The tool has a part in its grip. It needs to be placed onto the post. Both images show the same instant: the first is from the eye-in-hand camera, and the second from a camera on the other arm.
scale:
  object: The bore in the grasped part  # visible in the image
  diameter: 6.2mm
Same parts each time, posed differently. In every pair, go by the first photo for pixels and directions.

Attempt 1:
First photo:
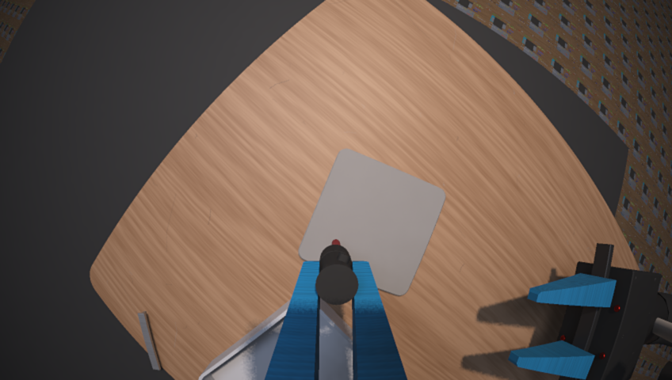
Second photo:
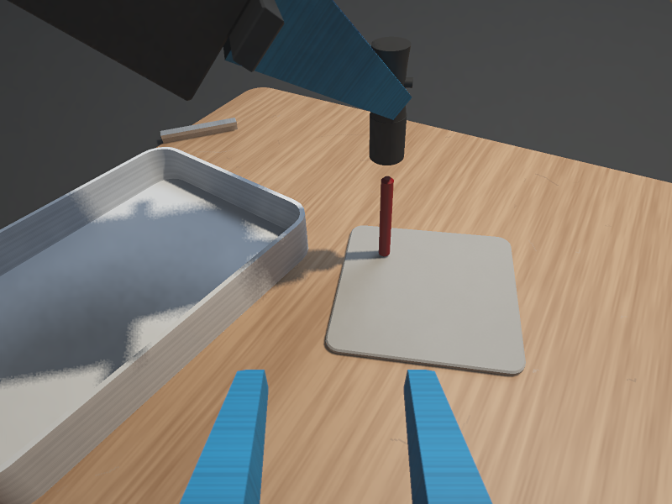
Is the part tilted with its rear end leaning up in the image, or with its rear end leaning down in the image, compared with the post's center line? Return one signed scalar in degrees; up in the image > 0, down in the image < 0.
0

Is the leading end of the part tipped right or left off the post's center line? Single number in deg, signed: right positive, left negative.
0

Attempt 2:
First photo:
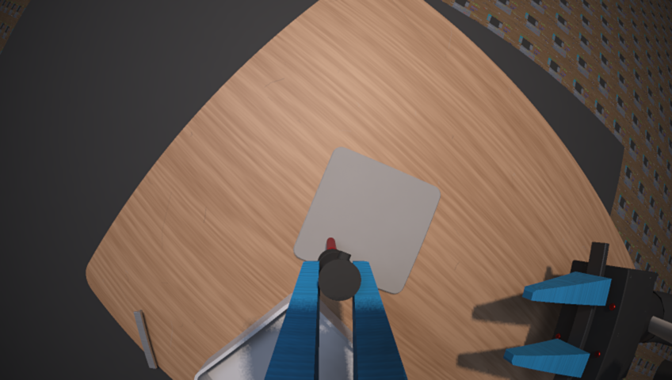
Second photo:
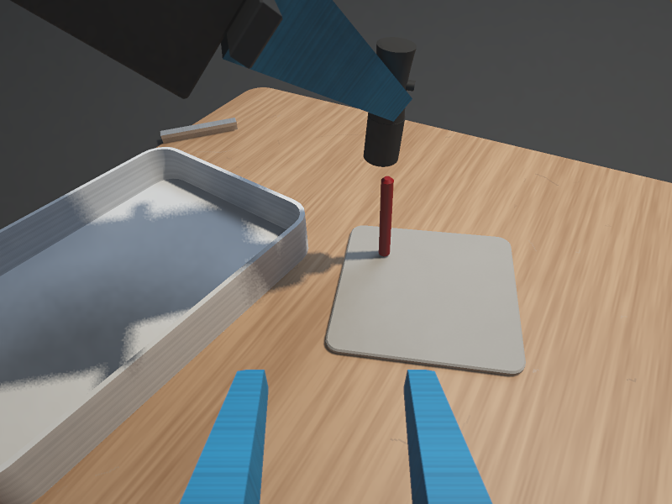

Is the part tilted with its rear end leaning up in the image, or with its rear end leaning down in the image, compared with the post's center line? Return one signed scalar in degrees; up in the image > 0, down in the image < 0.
+5

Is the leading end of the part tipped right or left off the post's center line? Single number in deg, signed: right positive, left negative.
-2
